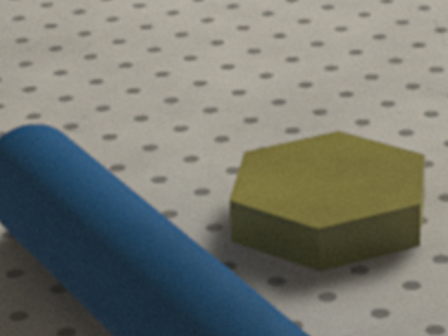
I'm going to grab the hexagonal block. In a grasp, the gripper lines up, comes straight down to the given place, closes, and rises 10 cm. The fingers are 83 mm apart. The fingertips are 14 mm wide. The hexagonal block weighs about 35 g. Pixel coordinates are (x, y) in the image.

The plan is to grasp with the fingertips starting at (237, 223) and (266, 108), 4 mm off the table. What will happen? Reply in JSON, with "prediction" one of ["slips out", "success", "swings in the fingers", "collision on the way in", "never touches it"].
{"prediction": "collision on the way in"}
